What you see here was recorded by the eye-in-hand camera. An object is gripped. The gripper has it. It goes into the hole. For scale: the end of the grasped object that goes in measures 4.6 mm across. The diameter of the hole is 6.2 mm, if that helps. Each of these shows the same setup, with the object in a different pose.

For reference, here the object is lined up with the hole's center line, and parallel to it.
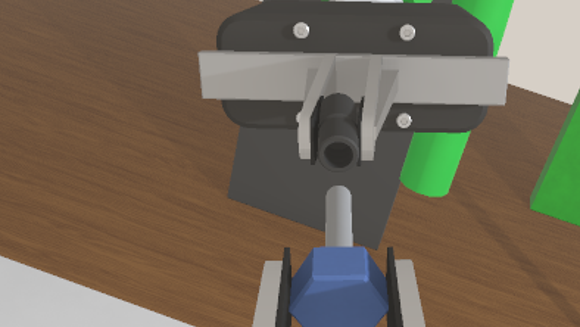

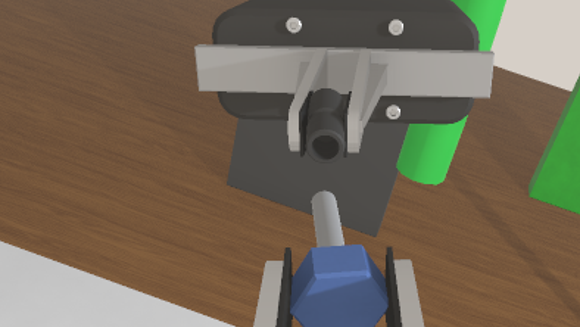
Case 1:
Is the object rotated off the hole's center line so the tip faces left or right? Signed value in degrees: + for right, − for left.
-6

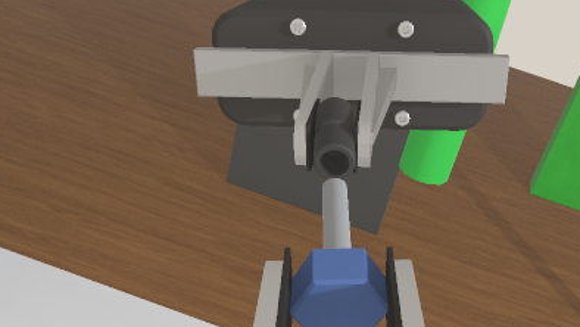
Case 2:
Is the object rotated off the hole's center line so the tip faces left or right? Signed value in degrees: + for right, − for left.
-2

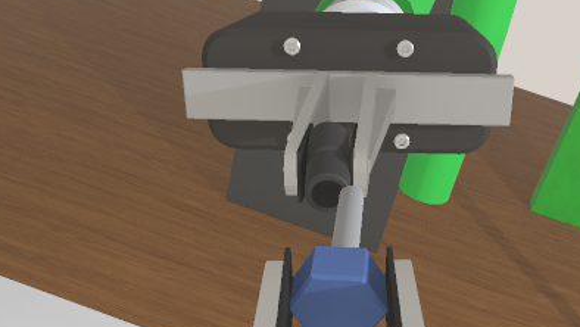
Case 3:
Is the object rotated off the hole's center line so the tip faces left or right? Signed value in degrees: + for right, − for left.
+5

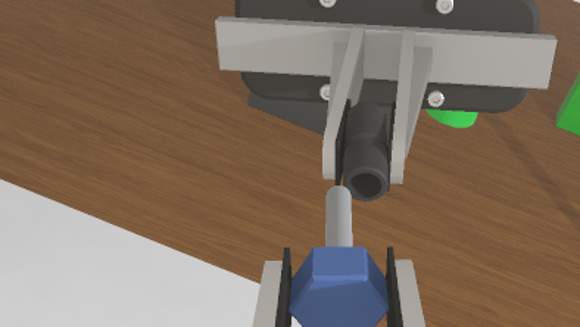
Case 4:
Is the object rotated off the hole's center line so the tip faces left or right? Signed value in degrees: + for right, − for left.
-2

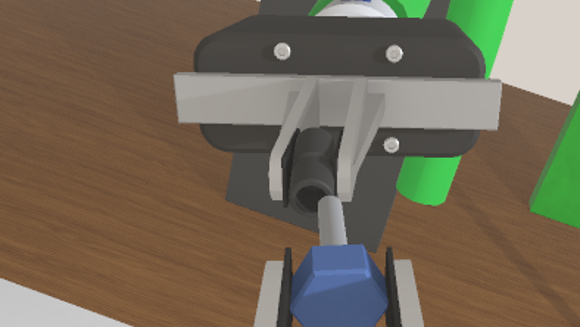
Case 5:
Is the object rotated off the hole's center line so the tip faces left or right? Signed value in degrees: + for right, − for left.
-3

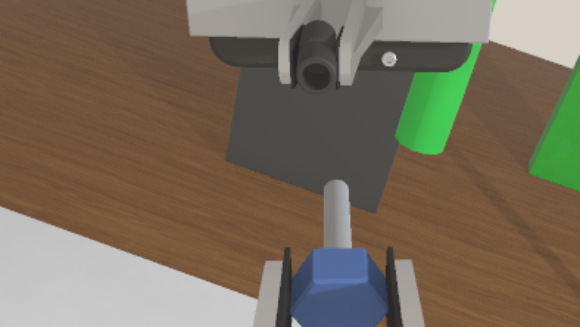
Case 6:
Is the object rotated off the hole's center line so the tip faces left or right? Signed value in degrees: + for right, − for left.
-1

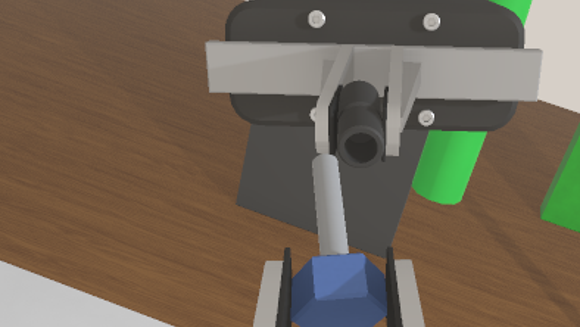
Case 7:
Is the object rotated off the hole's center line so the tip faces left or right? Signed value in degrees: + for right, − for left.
-6
